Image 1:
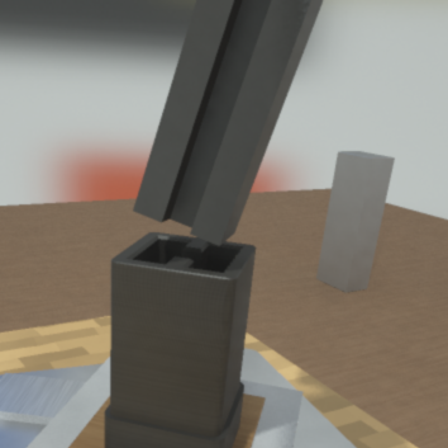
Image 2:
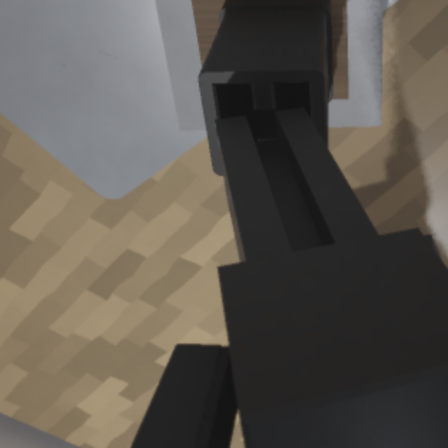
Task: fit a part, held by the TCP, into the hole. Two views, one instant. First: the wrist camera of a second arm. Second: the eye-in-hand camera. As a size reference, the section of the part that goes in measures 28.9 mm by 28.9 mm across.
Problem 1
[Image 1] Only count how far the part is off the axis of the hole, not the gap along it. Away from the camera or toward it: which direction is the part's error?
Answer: Toward the camera.
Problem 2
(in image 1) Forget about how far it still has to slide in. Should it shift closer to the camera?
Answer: No
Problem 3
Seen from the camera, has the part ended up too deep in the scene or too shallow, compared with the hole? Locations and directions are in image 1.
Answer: Too shallow
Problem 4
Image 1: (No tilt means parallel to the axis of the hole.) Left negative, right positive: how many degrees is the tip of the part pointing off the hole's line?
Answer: -15°
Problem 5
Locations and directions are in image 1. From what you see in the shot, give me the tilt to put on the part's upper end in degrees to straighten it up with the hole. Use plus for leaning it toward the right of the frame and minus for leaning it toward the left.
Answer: -15°
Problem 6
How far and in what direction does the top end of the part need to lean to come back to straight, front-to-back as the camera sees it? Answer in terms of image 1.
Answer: 2° toward the camera
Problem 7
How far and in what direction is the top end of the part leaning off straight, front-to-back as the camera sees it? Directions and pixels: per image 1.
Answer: 2° away from the camera
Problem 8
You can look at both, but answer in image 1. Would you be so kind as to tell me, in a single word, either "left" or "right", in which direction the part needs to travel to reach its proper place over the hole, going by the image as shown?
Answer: right
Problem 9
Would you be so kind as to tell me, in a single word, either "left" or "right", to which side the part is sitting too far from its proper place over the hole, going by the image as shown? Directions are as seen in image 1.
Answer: left
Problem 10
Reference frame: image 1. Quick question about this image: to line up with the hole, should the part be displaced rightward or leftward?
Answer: It should be displaced rightward.
